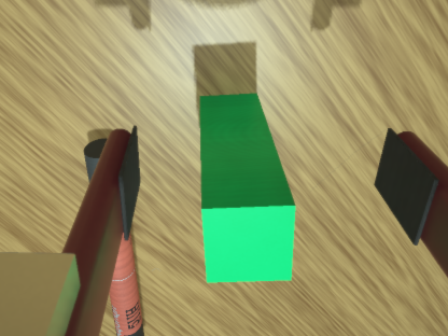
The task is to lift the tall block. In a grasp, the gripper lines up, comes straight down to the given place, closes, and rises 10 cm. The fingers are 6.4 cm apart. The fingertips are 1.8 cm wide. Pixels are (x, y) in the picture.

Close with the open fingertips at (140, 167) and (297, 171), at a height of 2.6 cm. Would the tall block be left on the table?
No
